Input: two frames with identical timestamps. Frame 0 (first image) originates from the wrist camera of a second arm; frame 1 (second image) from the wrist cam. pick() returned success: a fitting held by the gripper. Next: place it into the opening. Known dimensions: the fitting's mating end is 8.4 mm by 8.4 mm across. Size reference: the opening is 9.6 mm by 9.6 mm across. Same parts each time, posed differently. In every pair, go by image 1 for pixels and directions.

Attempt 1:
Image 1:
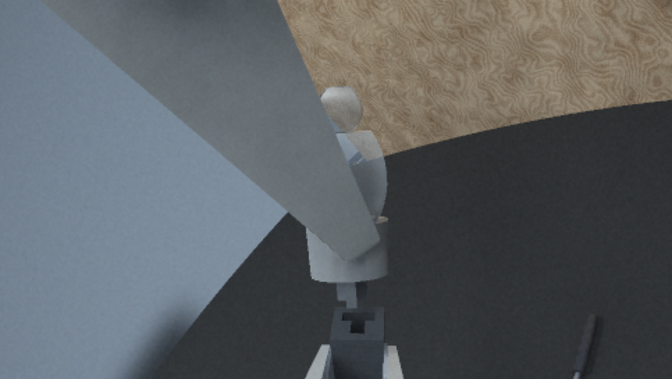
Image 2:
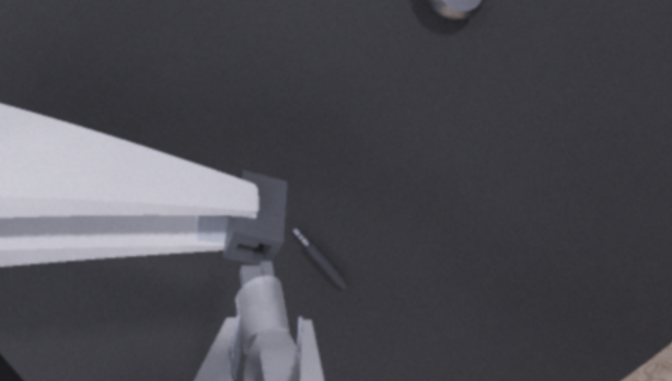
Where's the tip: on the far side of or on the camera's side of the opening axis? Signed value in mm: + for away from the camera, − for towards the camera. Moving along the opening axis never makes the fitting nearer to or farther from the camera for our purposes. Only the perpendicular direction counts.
1
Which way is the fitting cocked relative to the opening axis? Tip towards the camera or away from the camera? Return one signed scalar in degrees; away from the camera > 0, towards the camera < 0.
-12
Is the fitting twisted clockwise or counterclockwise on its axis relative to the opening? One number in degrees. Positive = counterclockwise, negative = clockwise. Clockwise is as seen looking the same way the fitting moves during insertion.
3
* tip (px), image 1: (352, 302)

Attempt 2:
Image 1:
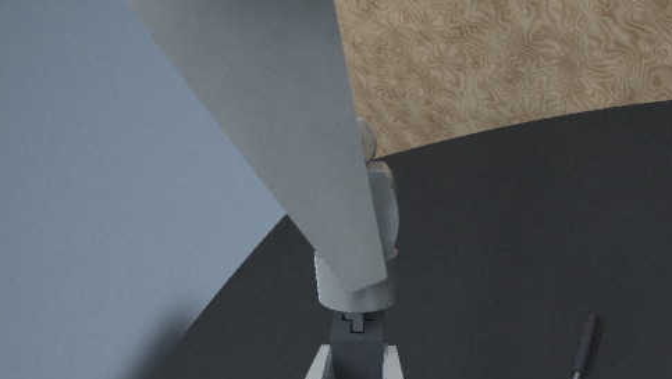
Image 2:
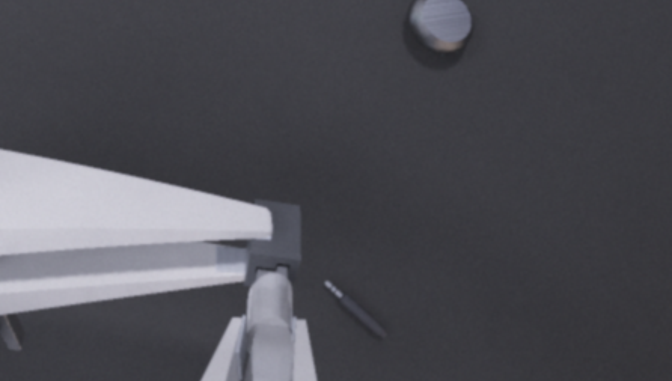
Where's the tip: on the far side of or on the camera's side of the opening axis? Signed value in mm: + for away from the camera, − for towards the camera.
0
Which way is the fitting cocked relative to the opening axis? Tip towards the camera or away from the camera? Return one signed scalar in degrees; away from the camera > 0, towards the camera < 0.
0
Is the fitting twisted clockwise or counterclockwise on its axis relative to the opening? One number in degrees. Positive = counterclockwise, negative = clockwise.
0
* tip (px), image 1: (359, 322)

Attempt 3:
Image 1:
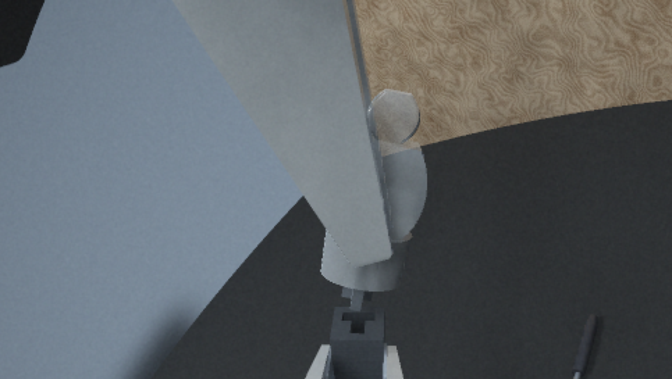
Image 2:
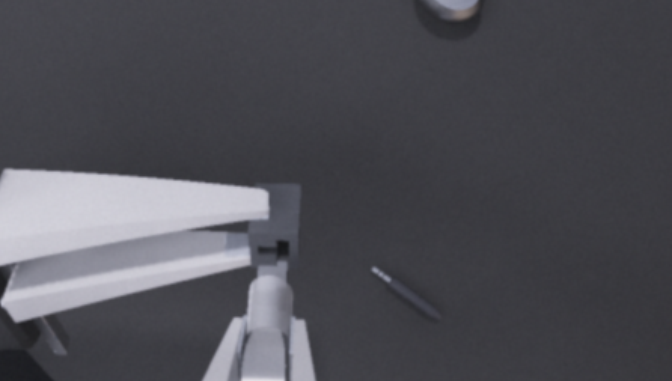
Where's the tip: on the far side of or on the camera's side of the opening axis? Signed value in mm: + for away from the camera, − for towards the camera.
0
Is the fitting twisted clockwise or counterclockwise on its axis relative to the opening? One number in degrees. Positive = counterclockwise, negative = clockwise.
0
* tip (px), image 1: (355, 301)

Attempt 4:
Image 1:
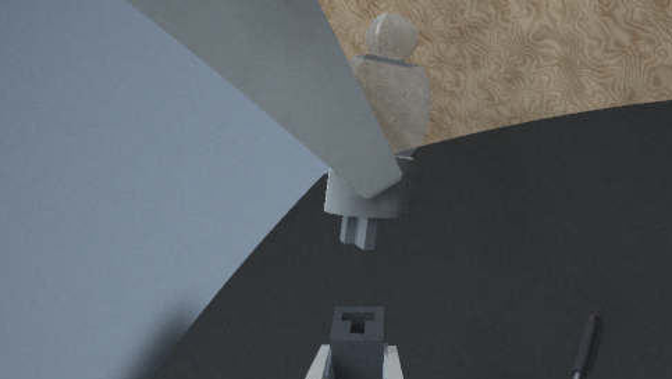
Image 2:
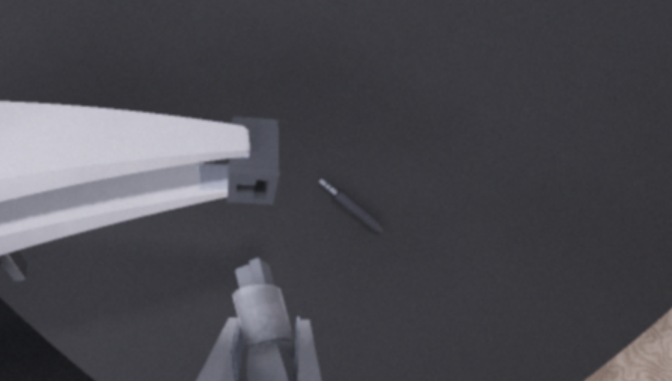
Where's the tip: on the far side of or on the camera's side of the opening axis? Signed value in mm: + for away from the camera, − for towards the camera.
0
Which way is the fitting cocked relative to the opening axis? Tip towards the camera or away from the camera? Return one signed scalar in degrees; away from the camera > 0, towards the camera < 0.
-14
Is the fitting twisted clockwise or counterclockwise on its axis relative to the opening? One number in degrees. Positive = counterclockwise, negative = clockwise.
28
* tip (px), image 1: (361, 245)

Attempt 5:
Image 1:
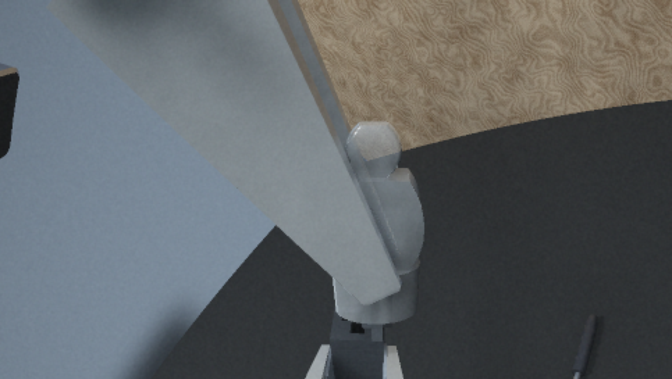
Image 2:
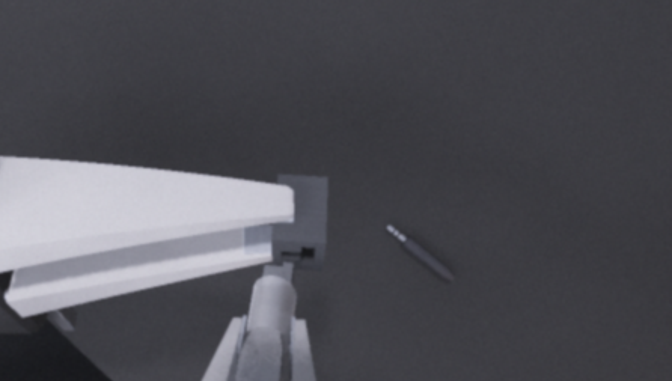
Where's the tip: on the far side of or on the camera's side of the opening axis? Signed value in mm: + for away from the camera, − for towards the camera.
-6
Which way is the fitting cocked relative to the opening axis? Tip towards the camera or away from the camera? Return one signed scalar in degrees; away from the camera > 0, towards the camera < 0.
4
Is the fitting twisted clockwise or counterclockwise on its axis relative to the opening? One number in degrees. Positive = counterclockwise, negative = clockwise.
1
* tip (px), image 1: (377, 331)
